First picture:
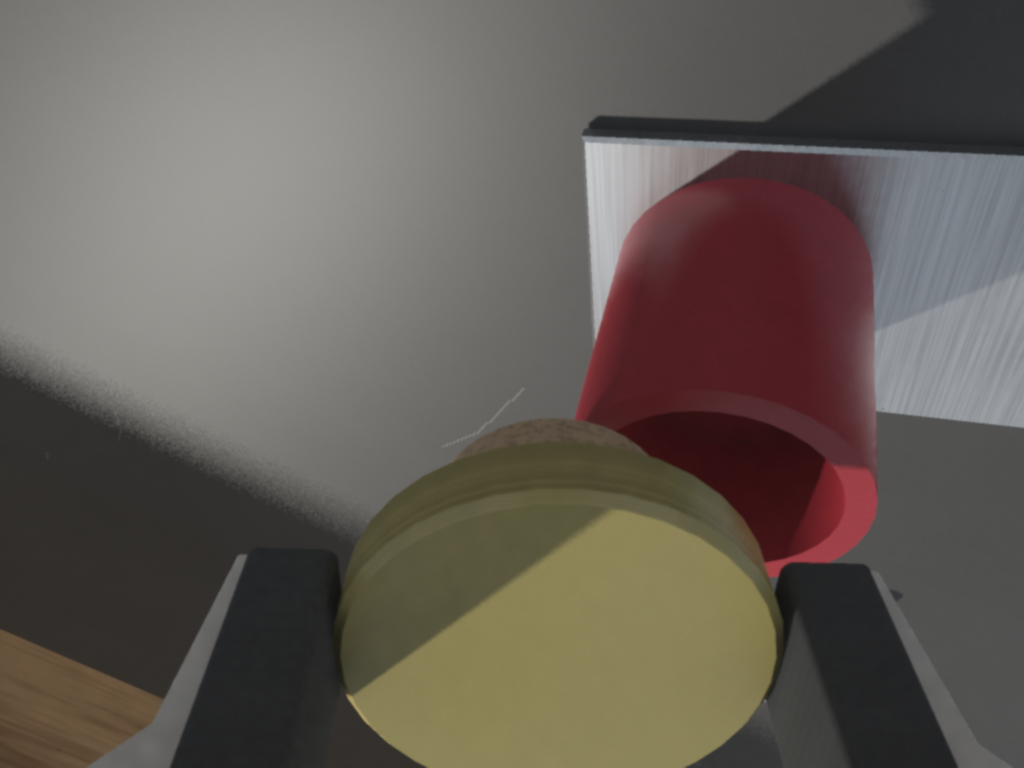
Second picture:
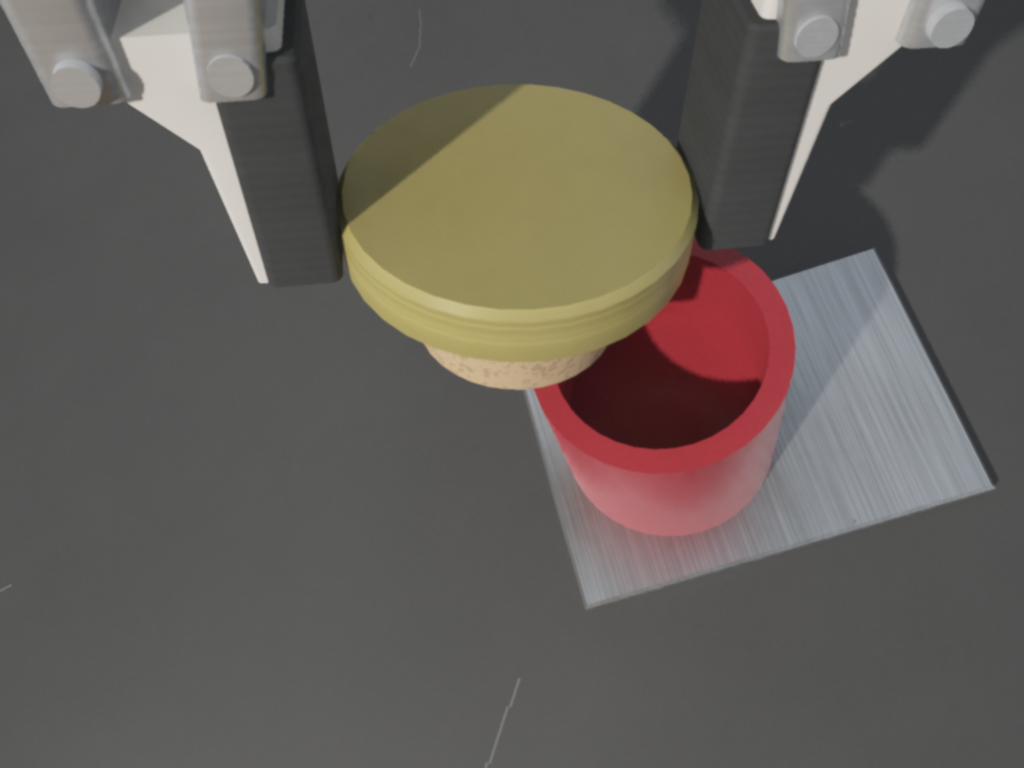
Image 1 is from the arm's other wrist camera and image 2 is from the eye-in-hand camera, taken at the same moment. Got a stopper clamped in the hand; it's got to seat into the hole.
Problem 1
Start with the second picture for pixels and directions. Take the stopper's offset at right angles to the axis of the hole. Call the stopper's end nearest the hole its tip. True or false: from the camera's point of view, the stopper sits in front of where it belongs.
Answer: False
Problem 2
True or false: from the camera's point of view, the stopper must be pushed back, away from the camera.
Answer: False
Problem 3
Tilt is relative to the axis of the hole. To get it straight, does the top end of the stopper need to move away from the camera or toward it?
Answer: Toward
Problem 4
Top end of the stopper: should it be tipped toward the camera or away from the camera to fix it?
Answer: toward
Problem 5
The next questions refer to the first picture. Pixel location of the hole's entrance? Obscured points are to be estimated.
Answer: (712,494)
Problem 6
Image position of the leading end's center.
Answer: (551,514)
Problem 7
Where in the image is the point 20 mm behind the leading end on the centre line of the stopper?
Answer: (555,636)
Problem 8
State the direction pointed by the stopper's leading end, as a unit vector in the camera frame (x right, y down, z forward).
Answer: [0.01, -0.55, 0.84]
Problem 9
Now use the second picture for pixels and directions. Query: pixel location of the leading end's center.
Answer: (515,311)
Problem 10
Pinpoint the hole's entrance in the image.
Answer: (657,346)
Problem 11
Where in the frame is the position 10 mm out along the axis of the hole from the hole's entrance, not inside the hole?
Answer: (654,319)
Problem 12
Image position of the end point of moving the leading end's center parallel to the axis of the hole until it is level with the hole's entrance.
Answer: (529,343)
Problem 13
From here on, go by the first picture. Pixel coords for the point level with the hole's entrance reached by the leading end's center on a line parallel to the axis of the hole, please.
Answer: (570,442)
